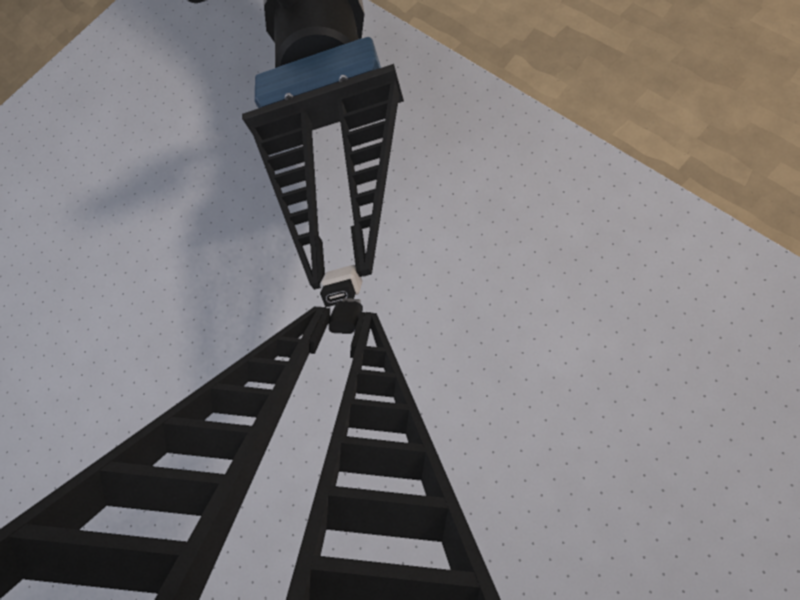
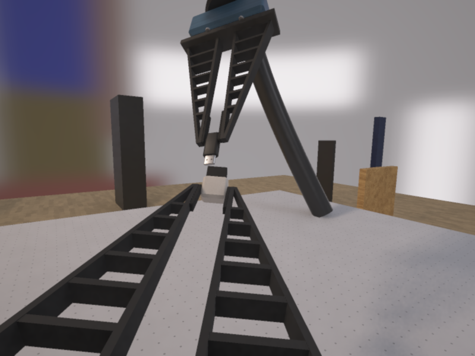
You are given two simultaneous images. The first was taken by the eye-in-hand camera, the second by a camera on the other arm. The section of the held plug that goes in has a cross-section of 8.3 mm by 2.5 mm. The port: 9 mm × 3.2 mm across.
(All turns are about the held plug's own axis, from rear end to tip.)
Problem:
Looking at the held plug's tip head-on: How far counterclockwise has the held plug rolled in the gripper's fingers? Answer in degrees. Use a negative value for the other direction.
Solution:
-4
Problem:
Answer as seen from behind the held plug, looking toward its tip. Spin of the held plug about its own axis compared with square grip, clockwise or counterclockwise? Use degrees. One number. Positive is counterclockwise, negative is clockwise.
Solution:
+4
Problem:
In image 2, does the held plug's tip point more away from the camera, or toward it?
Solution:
toward
